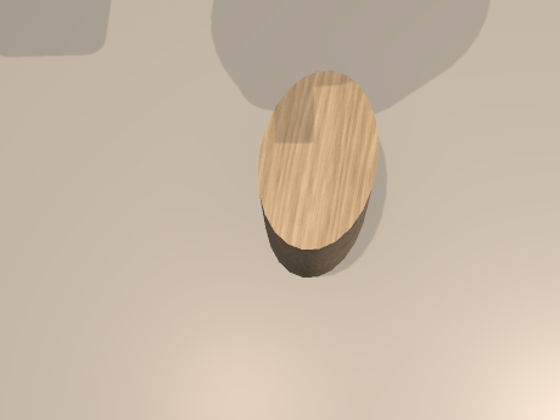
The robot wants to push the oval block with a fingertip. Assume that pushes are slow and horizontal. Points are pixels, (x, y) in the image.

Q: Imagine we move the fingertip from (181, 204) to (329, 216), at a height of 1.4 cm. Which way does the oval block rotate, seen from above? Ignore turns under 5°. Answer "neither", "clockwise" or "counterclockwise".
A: counterclockwise
